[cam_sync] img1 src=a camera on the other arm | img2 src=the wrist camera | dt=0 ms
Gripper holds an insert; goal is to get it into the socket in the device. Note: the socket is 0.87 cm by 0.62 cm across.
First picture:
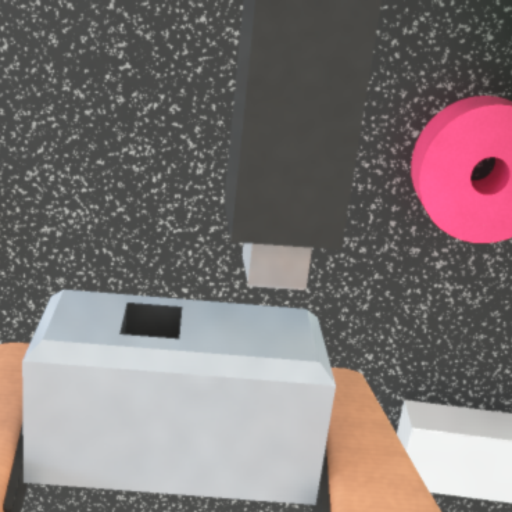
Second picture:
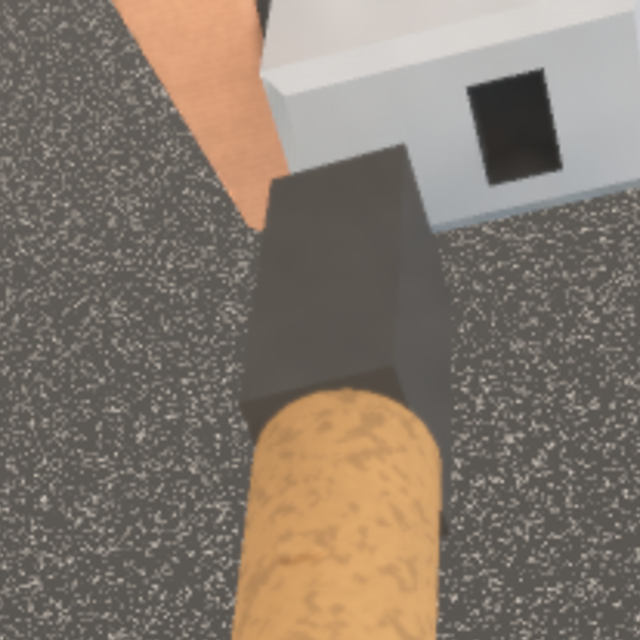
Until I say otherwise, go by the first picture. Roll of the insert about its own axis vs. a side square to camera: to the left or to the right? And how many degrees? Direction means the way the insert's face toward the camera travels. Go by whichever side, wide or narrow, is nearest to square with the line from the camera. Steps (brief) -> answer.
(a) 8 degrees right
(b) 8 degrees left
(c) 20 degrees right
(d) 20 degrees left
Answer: Across its tip, its midline runs from (245, 272) to (299, 275)
Square to the camera, that would run from (245, 271) to (299, 277)
So it's rolled about 8° to the right
So: a

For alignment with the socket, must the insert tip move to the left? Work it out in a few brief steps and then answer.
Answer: Tip at (272, 274), socket at (152, 319)
Gap along the axis ≈ 6.0 mm
Pushed straight in, it lands at (266, 326)
Its miss has a component of 113.9 px to the right
Scale that way ≈ 9.33 px/mm
Offset = 113.9 / 9.33 = 12.2 mm
So: yes

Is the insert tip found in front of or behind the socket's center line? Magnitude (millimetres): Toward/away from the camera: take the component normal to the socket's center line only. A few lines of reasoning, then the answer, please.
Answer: The first picture: tip at (272, 274), socket at (152, 319)
The second picture: tip at (366, 208), socket at (515, 128)
Let g be the gap along the axis, d the offset away from the first picture's camera, and s the offset to the right in the first picture
s ≈ 12.2 mm
In the first picture it looks 5.6 mm out along the axis: 0.92 g + 0.4 d - 0.03 s = 5.6
In the second picture it looks 5.1 mm out along the axis: 0.44 g + 0.89 d + 0.12 s = 5.1
Solving: g = 6.0 mm, d = 1.1 mm
So: 1.1 mm behind
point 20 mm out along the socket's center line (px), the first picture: (163, 129)
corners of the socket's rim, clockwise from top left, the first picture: (126, 302), (182, 306), (179, 339), (119, 334)
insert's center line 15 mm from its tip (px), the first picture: (290, 128)
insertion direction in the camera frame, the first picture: [-0.08, 0.89, 0.45]
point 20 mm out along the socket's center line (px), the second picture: (519, 256)
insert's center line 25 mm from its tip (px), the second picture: (353, 382)
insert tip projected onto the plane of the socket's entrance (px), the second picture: (369, 171)
